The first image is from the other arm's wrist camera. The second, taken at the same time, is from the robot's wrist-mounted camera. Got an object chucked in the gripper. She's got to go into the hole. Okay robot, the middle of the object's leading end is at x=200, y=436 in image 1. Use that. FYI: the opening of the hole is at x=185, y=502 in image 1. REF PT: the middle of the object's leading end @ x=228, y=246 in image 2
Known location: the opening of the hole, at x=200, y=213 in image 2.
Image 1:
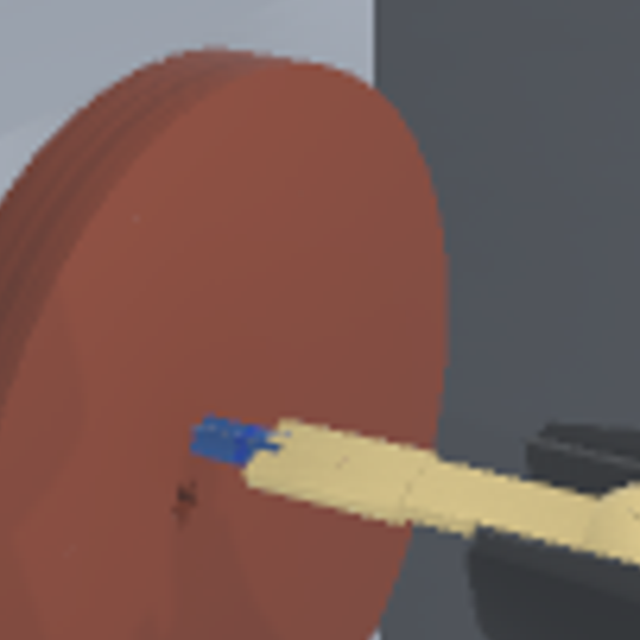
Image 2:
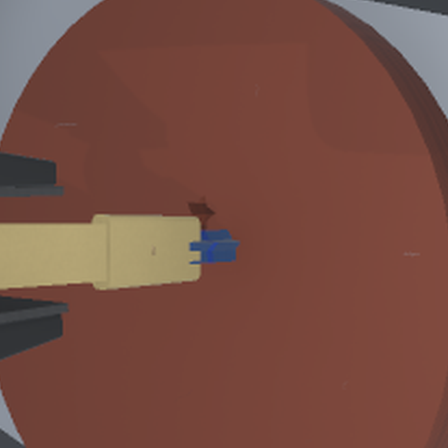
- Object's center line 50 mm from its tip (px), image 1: x=521, y=514
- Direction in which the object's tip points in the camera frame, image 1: [-0.90, -0.26, 0.36]
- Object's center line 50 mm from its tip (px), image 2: x=28, y=254
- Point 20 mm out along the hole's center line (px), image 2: x=126, y=212
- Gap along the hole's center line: 0.7 mm
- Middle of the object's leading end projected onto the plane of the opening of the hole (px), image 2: x=230, y=246
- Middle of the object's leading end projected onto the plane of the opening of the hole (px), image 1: x=197, y=435
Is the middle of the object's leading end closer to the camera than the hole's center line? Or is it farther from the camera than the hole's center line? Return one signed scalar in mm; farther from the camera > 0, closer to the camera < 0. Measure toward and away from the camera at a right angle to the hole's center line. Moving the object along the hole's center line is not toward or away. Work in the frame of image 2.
-7.3
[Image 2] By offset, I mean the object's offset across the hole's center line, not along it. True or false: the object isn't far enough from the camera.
True
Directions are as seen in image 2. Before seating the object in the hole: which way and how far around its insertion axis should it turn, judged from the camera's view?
clockwise 16°
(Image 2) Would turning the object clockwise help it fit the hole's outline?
Yes.
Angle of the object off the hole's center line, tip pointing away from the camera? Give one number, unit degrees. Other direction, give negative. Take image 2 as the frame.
+4
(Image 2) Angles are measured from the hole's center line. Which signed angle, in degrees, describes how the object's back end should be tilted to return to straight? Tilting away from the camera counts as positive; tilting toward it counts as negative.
+4°
